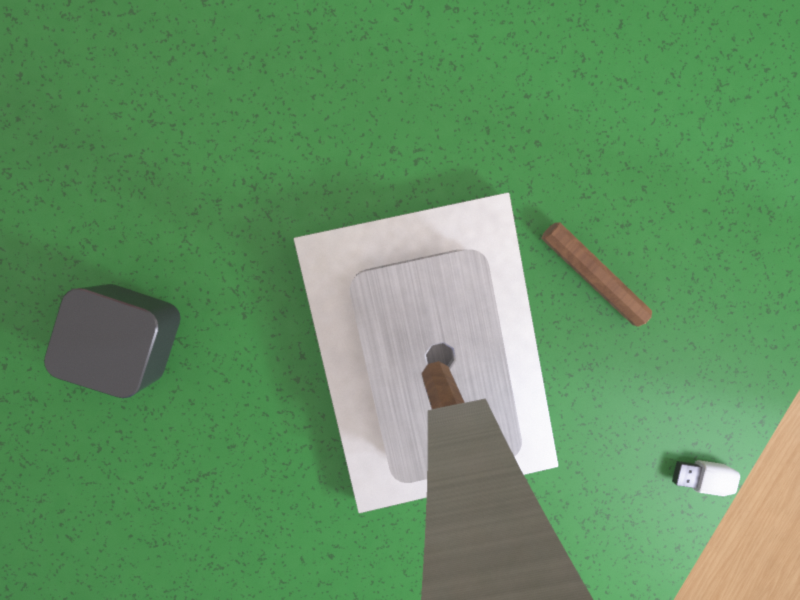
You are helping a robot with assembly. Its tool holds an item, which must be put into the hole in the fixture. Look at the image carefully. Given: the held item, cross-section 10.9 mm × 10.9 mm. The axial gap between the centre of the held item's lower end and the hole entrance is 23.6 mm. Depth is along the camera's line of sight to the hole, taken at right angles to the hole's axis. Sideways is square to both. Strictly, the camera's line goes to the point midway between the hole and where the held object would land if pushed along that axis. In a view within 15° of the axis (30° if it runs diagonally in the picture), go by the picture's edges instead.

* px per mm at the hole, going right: 2.3

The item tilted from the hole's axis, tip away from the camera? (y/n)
no

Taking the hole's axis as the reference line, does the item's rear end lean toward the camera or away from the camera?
away
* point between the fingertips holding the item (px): (463, 436)
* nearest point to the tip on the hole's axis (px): (449, 371)
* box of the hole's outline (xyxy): [426, 343, 454, 371]
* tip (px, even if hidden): (435, 374)
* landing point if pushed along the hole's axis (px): (428, 360)
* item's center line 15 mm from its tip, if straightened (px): (441, 385)
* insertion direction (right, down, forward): [-0.06, -0.11, 0.99]
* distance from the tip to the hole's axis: 5.4 mm
